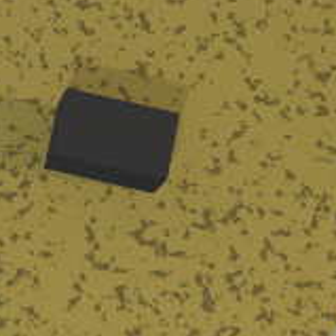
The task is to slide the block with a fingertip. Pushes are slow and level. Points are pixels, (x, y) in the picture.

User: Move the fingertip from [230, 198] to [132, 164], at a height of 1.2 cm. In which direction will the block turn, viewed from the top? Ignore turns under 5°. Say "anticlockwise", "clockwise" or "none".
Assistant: clockwise
